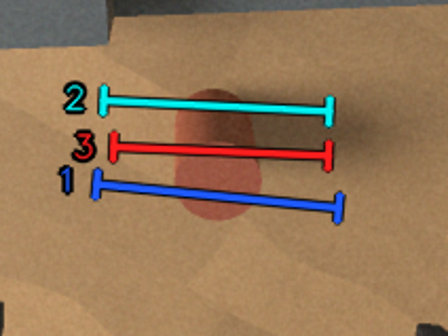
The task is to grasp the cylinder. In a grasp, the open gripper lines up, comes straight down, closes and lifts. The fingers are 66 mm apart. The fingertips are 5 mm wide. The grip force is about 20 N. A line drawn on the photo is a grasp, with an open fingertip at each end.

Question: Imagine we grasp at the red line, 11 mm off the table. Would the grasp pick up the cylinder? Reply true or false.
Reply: true
